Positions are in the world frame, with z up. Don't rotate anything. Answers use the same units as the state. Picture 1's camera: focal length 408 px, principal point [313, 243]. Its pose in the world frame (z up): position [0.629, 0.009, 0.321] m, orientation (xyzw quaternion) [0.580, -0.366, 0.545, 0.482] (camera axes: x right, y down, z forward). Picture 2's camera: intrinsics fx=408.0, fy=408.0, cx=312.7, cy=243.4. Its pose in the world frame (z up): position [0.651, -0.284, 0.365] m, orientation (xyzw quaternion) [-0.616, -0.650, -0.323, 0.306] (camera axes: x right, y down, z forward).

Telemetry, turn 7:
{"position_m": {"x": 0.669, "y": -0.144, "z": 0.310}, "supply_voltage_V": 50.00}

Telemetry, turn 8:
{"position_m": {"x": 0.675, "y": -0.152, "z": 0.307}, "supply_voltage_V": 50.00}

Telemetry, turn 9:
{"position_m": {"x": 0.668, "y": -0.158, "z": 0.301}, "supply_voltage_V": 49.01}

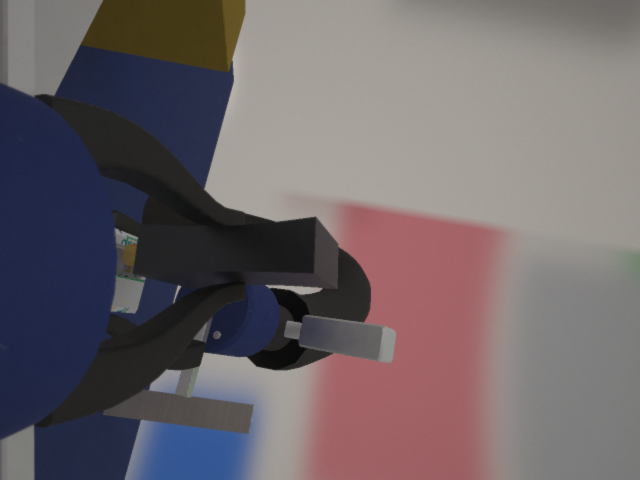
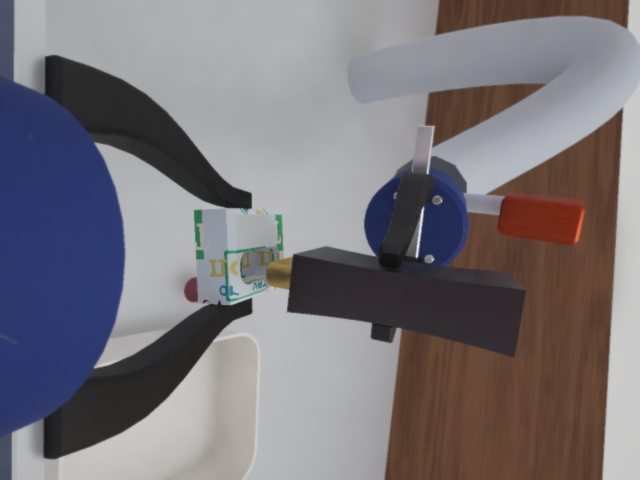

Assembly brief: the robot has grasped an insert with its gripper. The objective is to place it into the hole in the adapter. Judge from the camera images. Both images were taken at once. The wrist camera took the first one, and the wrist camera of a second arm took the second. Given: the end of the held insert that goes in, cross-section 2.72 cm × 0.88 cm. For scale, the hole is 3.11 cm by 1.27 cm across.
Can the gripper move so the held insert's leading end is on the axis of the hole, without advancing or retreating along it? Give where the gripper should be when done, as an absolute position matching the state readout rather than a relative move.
{"x": 0.666, "y": -0.158, "z": 0.301}
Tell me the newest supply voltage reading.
49.01 V
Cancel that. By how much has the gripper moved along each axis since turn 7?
{"x": -0.001, "y": -0.014, "z": -0.009}
